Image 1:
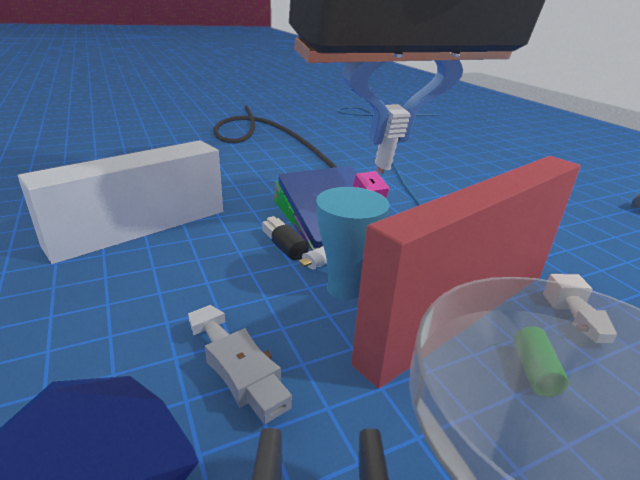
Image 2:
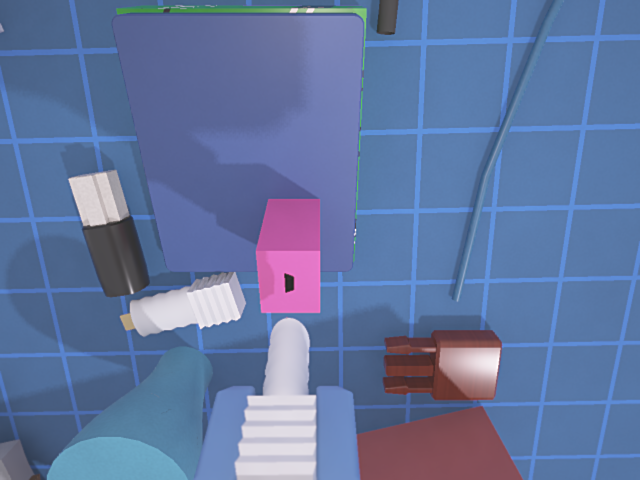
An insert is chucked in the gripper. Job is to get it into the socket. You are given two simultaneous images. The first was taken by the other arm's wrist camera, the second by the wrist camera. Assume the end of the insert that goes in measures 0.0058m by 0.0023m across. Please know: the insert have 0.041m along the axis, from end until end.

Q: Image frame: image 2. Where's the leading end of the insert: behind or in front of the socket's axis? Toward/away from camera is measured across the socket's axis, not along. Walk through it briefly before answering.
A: Image 2: leading end at [291, 327], socket at [289, 283]
Image 1: leading end at [381, 172], socket at [372, 181]
Let g be the gap along the axis, d the offset away from image 2's camera, and s the offset to the right in image 2
s ≈ 1.4 mm
In image 2 it looks 10.1 mm out along the axis: 0.6 g + 0.8 d - 0.01 s = 10.1
In image 1 it looks 6.6 mm out along the axis: 0.83 g - 0.48 d + 0.28 s = 6.6
Solving: g = 10.3 mm, d = 4.9 mm
Final answer: Behind

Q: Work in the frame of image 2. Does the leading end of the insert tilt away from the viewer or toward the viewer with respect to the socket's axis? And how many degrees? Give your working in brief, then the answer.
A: If it were straight, the insert would be seen about 43° from end-on
It's seen about 38° from end-on
Its back end leans 43 - 38 = 5° toward the viewer, so its leading end points away from the viewer
Final answer: 5 deg away

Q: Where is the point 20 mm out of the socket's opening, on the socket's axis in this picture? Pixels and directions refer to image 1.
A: [379, 154]

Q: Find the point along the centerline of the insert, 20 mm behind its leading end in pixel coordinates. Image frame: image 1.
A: [388, 142]

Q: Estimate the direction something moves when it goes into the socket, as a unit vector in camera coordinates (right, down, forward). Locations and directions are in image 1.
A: [-0.14, 0.72, 0.68]

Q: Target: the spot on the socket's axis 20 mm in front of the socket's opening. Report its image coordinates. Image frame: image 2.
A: [283, 341]

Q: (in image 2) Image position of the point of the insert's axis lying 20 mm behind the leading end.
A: [285, 393]

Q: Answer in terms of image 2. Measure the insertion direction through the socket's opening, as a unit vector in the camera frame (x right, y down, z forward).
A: [0.00, -0.51, 0.86]

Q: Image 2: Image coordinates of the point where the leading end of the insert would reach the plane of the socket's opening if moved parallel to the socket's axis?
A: [293, 299]

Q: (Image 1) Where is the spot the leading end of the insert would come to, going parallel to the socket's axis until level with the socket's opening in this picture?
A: [377, 185]
